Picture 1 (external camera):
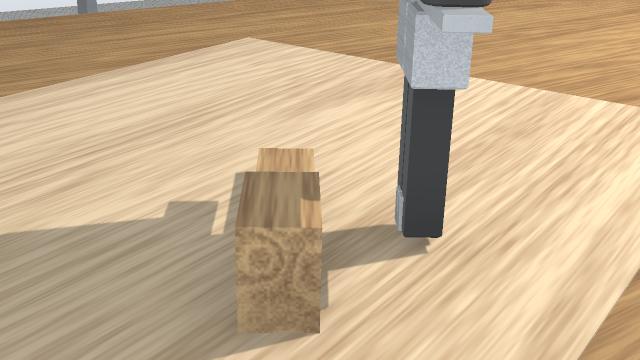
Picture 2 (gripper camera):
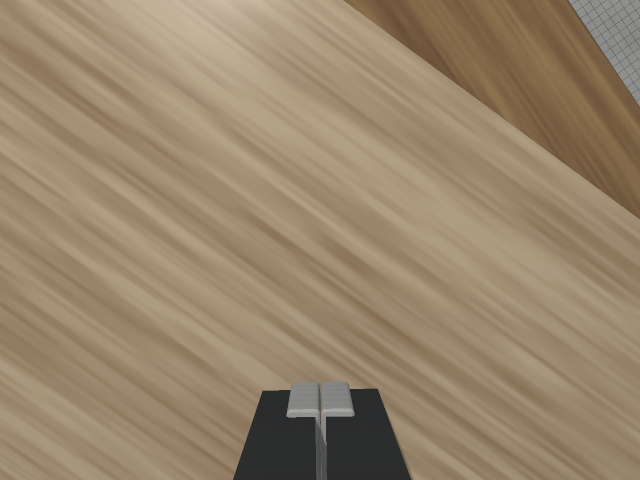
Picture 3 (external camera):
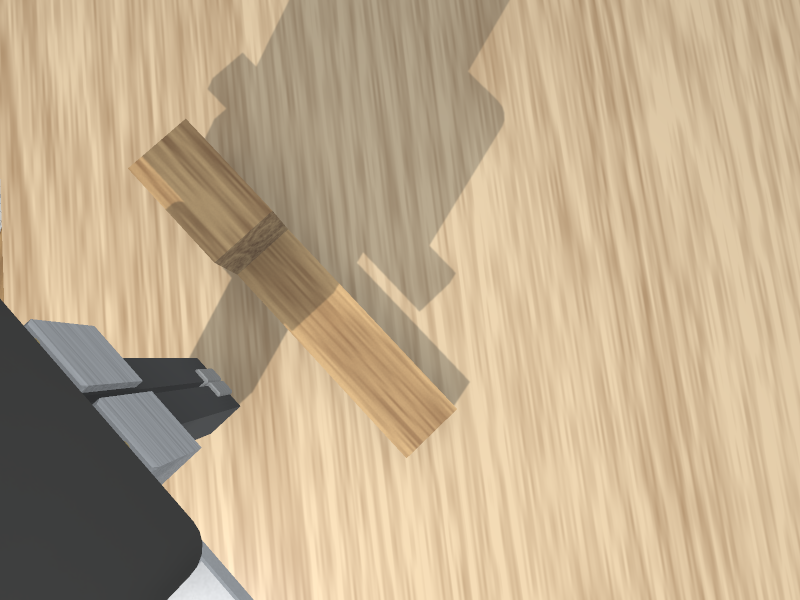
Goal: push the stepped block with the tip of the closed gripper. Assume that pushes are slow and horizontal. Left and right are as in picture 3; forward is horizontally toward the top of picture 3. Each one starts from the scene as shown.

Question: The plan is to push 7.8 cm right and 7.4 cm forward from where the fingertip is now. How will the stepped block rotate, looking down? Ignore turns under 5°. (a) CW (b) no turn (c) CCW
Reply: c

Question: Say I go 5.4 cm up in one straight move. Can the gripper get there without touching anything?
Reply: Yes

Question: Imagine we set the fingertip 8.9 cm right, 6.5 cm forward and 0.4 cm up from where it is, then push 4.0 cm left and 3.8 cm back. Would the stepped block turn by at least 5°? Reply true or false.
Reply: true

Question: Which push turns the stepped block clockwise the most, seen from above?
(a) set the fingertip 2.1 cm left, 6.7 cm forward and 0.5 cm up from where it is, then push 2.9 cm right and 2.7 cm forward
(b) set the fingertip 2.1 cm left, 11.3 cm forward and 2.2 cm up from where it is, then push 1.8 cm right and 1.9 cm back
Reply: (a)

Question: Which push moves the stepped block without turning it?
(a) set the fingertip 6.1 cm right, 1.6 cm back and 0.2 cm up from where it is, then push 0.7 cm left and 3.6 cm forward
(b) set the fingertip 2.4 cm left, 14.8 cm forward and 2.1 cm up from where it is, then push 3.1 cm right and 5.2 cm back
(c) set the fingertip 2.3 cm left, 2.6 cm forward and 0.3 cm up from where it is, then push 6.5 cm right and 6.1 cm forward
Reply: (b)

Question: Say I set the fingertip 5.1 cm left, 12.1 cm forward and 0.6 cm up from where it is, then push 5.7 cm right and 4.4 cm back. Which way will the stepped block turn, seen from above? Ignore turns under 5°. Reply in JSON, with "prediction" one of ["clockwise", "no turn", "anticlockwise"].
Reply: {"prediction": "no turn"}
